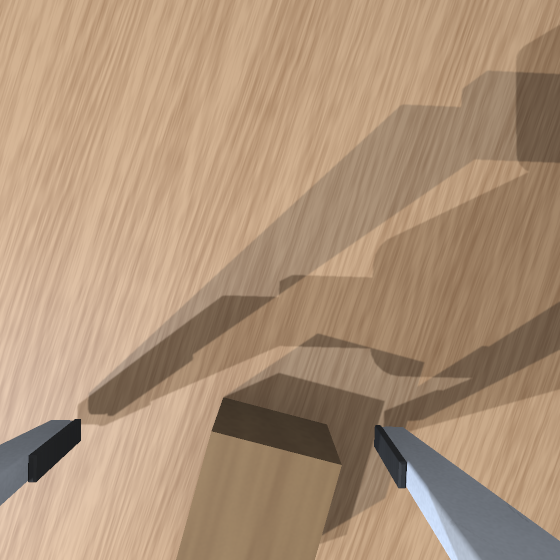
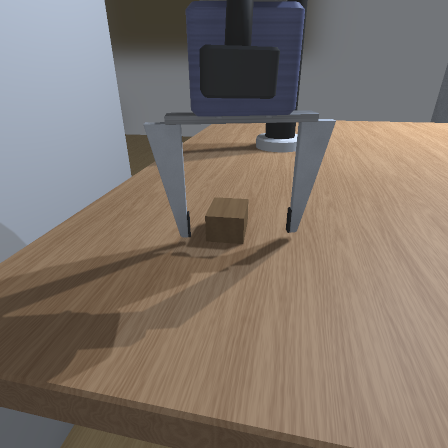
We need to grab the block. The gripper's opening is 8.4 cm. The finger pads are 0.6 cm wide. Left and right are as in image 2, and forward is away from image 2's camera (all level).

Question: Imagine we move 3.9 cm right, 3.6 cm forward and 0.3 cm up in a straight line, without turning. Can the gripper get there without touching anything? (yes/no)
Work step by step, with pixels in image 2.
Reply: Path of the gripper's tip: (239, 233) to (277, 212)
Height above the table: 0.6 cm to 0.9 cm
After 1.9 cm, a finger hits the block at (207, 211).
Answer: no
